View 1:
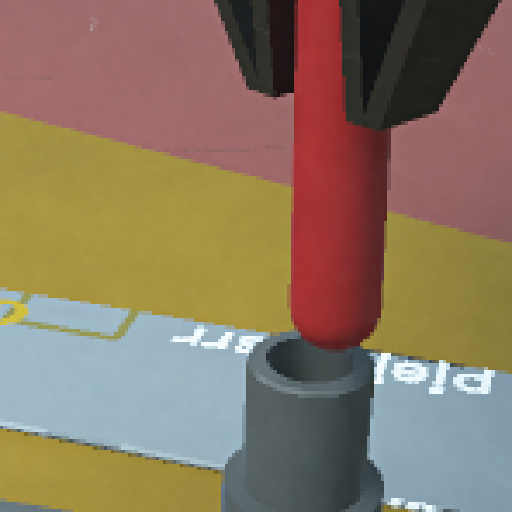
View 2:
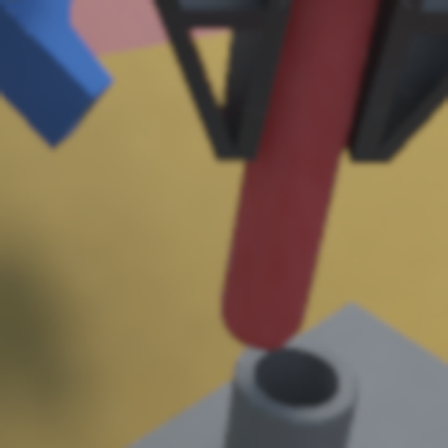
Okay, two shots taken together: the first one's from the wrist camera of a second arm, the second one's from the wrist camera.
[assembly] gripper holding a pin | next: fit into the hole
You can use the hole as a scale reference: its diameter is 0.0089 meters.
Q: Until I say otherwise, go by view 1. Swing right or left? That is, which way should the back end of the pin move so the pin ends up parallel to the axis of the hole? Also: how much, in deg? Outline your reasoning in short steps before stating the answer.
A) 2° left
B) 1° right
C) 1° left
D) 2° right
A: Tip at [333, 345]
20 mm back along its center line: [341, 148]
If it were straight, that would be at [348, 150]
The difference has a component of 6.9 px left
At about 11.31 px/mm, that's 6.9 / 11.31 = 0.6 mm
Its back end leans asin(0.6 / 20) = 2° that way, so its tip points right
So: D

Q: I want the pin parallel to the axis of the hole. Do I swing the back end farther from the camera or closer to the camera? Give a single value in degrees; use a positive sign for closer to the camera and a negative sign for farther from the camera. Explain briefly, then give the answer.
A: Tip at [333, 345]
20 mm back along its center line: [341, 148]
If it were straight, that would be at [348, 150]
The difference has a component of 1.9 px farther from the camera
At about 4.1 px/mm, that's 1.9 / 4.1 = 0.5 mm
Its back end leans asin(0.5 / 20) = 1° that way, so its tip points closer to the camera
So: +1

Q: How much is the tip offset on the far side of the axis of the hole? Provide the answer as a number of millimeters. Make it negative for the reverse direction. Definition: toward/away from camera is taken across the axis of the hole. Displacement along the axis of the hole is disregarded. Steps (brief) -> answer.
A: View 1: tip at [333, 345], hole at [310, 359]
View 2: tip at [256, 338], hole at [296, 377]
Let g be the gap along the axis, d the offset away from view 1's camera, and s the offset to the right in view 1
s ≈ 2.1 mm
In view 1 it looks 1.5 mm out along the axis: 0.86 g + 0.5 d = 1.5
In view 2 it looks -4.6 mm across the axis (right is positive): 0.88 d - 0.48 s = -4.6
Solving: g = 4.1 mm, d = -4.1 mm
So: -4.1
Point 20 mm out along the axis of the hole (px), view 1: [323, 174]
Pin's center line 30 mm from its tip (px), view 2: [305, 94]
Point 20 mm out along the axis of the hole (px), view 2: [323, 227]
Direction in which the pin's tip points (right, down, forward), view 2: [-0.02, 0.82, 0.58]
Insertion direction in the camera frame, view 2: [0.02, 0.81, 0.58]
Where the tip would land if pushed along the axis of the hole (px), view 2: [252, 367]
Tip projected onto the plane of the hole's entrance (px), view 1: [330, 382]

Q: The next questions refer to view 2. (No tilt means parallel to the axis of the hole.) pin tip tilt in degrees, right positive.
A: -2

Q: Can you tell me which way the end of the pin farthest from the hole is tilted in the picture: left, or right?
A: Right
